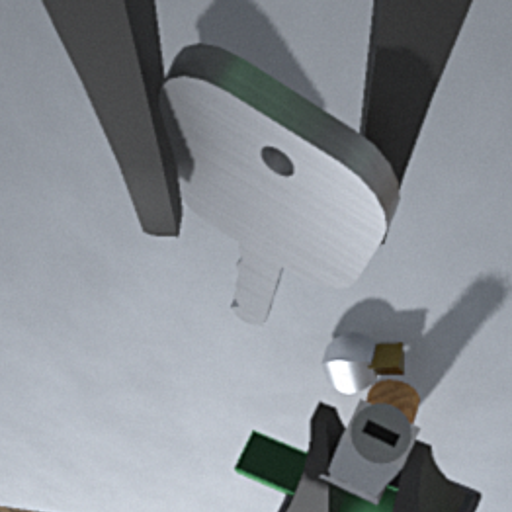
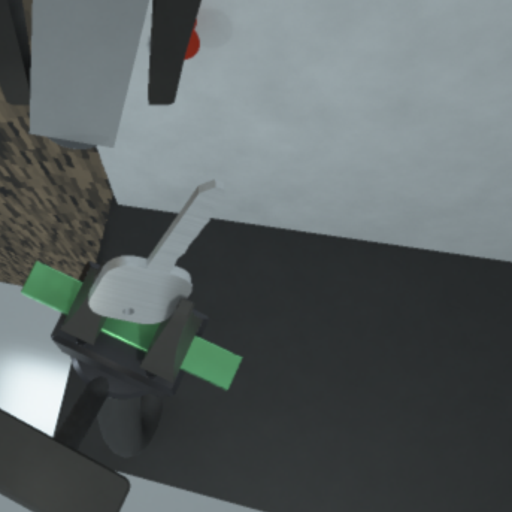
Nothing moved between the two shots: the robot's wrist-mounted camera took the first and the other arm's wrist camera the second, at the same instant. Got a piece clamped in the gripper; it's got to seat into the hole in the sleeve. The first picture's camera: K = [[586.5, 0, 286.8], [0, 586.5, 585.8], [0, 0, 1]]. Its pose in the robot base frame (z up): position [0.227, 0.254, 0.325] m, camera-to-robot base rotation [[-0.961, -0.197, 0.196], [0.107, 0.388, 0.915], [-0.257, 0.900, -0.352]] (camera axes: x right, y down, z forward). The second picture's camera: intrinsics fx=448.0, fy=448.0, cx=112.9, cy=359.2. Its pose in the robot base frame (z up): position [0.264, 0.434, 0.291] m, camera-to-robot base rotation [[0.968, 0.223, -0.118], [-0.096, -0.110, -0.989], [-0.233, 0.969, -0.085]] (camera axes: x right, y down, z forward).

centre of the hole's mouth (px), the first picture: (381, 433)
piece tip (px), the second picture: (219, 184)
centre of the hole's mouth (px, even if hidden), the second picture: (73, 120)
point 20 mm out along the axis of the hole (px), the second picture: (63, 197)
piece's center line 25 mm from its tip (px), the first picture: (259, 260)
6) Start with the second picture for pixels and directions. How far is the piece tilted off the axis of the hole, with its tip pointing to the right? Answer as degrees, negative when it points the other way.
8
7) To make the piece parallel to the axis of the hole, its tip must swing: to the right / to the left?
left
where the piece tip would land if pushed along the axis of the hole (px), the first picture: (250, 347)
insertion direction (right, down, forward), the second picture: [0.19, -0.36, -0.91]
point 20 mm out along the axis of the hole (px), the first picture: (401, 401)
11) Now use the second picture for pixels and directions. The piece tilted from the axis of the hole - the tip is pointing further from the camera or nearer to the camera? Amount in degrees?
7 degrees further
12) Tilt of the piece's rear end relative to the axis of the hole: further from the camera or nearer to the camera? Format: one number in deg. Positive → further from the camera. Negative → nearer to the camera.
-7
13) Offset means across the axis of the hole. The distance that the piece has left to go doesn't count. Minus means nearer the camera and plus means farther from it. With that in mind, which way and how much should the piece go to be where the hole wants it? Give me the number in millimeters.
-13 mm
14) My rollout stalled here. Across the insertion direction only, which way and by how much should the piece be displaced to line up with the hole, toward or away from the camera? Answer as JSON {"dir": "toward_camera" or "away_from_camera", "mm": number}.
{"dir": "toward_camera", "mm": 13}
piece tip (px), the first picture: (247, 316)
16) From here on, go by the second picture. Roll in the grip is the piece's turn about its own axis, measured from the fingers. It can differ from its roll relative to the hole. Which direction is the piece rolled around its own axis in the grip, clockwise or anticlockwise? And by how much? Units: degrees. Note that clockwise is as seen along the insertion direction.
23 degrees clockwise
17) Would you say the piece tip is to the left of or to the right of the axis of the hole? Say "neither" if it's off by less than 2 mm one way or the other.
right
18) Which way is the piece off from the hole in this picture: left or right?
right
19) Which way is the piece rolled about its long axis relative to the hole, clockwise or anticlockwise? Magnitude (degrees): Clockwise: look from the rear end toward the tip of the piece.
0 degrees
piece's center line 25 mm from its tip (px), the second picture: (168, 253)
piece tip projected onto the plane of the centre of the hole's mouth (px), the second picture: (248, 134)
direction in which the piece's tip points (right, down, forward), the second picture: [0.35, -0.42, -0.84]
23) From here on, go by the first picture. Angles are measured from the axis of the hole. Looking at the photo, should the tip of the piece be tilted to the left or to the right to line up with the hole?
To the right.
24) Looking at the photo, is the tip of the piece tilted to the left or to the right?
To the left.
